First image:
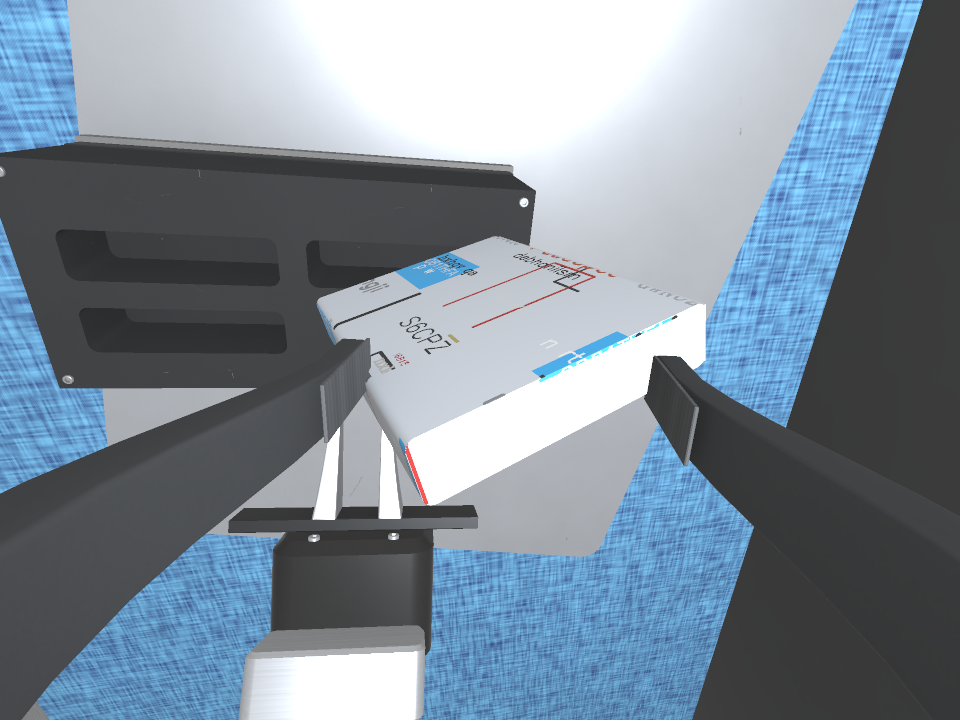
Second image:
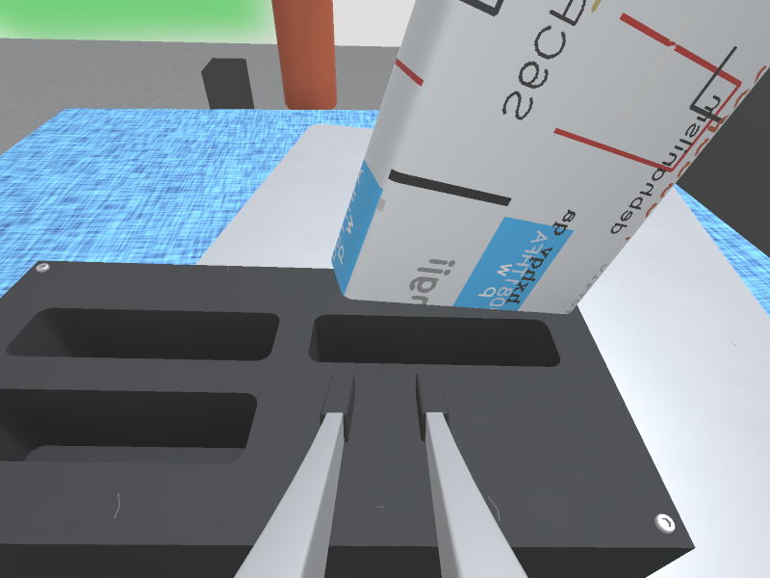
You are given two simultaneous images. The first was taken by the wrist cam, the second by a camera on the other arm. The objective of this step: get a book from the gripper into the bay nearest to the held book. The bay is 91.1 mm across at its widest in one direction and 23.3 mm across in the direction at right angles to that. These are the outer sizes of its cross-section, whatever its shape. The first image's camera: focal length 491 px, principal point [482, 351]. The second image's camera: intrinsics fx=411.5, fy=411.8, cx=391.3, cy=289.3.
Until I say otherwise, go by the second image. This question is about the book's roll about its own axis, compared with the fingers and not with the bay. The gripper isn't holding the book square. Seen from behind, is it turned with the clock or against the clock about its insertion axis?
It's turned against the clock.
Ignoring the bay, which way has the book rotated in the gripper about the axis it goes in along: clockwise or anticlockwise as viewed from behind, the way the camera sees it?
anticlockwise
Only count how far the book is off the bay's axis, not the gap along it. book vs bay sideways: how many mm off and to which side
6.2 mm, right
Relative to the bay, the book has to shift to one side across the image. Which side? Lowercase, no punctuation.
left
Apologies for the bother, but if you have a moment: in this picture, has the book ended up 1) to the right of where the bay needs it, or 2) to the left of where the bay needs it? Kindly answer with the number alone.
1
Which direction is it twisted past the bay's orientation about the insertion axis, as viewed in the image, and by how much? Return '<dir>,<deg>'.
counterclockwise,17
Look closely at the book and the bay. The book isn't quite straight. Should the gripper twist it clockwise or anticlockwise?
clockwise
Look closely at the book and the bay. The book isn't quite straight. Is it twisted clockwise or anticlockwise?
anticlockwise
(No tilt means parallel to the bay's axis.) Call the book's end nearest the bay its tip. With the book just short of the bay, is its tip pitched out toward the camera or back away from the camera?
Out toward the camera
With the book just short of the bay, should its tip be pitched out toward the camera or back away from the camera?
Back away from the camera
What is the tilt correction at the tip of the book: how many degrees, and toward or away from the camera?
9° away from the camera
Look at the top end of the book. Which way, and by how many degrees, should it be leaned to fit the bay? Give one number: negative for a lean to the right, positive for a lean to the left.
+16°
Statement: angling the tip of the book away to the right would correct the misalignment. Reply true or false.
true
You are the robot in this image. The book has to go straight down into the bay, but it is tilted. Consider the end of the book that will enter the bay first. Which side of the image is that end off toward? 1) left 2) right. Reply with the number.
1
